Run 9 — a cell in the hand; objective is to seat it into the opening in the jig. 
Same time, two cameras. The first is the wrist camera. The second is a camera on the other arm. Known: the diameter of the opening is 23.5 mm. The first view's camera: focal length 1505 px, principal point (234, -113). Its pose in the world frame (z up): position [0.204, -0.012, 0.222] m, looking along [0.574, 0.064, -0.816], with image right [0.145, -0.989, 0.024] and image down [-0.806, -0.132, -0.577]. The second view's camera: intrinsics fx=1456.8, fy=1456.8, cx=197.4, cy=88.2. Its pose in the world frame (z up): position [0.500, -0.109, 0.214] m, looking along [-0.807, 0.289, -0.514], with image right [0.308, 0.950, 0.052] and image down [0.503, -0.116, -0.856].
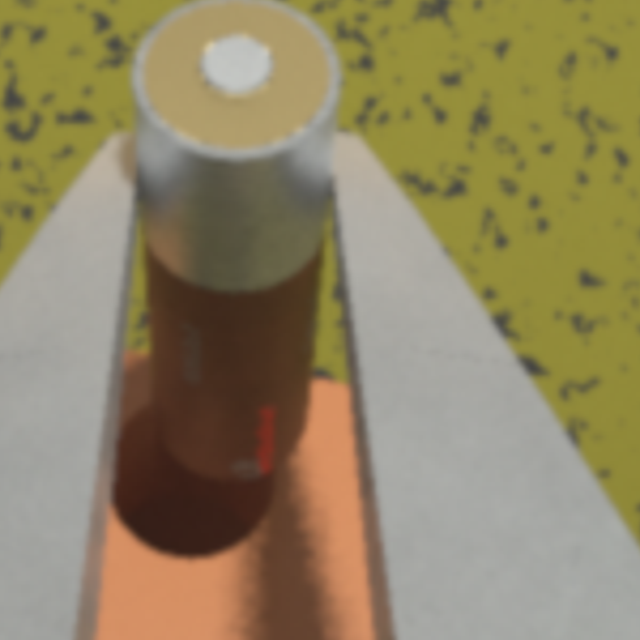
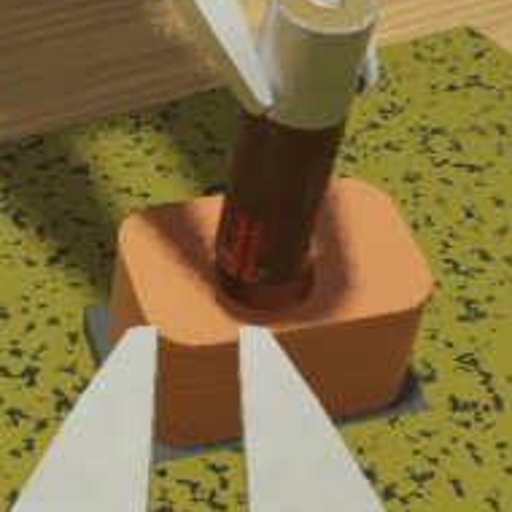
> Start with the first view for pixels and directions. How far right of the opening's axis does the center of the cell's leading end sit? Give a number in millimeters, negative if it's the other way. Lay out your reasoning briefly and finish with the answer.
Tip at (231, 404), opening at (190, 472)
Gap along the axis ≈ 12.8 mm
Pushed straight in, it lands at (226, 447)
Its miss has a component of 33.6 px right
Scale that way ≈ 7.25 px/mm
Offset = 33.6 / 7.25 = 4.6 mm
So: 4.6
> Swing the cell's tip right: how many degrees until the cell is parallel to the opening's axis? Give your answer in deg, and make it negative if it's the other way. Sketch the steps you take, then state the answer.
Tip at (231, 404)
50 mm back along its center line: (234, 186)
If it were straight, that would be at (252, 189)
The difference has a component of 18.5 px left
At about 9.11 px/mm, that's 18.5 / 9.11 = 2.0 mm
Its back end leans asin(2.0 / 50) = 2° that way, so its tip points right
So: -2
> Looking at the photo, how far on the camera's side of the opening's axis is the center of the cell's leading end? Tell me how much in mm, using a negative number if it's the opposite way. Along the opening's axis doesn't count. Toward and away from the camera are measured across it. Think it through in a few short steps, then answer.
The first view: tip at (231, 404), opening at (190, 472)
The second view: tip at (260, 250), opening at (264, 272)
Let g be the gap along the axis, d the offset away from the first view's camera, and s the offset to the right in the first view
s ≈ 4.6 mm
In the first view it looks 8.8 mm out along the axis: 0.41 g + 0.91 d - 0.02 s = 8.8
In the second view it looks 4.4 mm out along the axis: 0.68 g - 0.62 d - 0.38 s = 4.4
Solving: g = 12.7 mm, d = 4.0 mm
So: -4.0
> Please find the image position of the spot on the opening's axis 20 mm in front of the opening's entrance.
(195, 404)
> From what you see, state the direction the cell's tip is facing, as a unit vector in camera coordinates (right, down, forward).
[-0.01, 0.72, 0.70]
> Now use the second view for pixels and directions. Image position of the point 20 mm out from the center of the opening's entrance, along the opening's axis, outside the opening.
(277, 211)
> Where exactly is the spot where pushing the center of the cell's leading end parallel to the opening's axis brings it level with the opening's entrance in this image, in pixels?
(252, 289)
